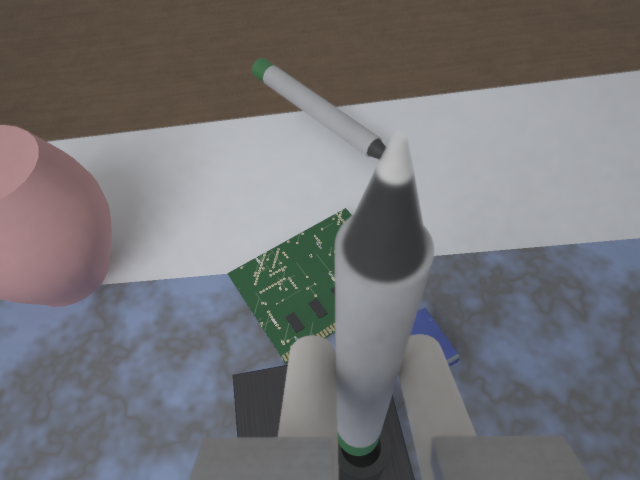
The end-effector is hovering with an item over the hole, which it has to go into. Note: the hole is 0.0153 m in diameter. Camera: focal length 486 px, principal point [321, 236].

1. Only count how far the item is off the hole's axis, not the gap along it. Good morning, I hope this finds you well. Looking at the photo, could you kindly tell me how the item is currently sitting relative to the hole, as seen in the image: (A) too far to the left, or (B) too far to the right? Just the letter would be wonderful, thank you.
A

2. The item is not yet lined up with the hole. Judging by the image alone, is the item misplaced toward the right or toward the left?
Toward the left

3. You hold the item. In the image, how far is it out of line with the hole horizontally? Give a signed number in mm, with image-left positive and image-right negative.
+2 mm
